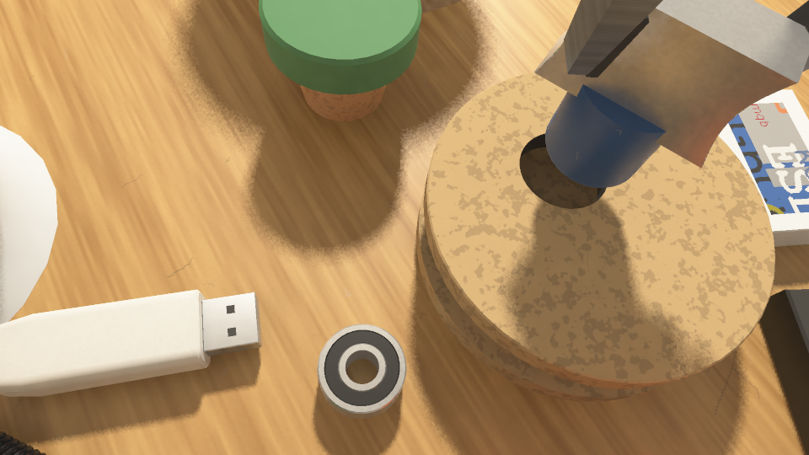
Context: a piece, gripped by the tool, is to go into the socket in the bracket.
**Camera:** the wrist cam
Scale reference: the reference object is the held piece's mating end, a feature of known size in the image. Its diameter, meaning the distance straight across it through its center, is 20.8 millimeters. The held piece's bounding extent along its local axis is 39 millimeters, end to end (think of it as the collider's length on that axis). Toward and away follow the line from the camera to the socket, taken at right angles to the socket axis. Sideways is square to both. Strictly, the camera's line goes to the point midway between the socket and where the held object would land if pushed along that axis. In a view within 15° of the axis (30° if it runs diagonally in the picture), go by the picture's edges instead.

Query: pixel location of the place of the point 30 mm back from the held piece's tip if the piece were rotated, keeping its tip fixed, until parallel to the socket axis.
(659, 45)

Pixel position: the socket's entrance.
(563, 169)

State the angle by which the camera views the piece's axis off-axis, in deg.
43°

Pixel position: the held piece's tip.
(589, 148)

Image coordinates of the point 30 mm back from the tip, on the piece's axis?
(666, 46)

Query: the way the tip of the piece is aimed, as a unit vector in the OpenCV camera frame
[-0.13, 0.45, 0.88]

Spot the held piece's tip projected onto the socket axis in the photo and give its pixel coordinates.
(582, 140)

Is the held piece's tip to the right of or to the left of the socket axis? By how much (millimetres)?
Right, 2.3 mm

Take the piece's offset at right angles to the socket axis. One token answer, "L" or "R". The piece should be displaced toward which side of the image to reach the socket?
L

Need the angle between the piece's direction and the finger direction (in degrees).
12°

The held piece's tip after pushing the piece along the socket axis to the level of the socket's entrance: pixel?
(571, 176)

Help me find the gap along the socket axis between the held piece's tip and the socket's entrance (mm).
11.4 mm

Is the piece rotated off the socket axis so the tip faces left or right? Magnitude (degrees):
Left, 2°

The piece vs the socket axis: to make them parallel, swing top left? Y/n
Yes

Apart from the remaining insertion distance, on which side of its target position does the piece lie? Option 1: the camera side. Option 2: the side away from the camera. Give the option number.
1

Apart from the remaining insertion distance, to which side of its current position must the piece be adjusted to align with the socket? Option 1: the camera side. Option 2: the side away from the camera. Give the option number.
2
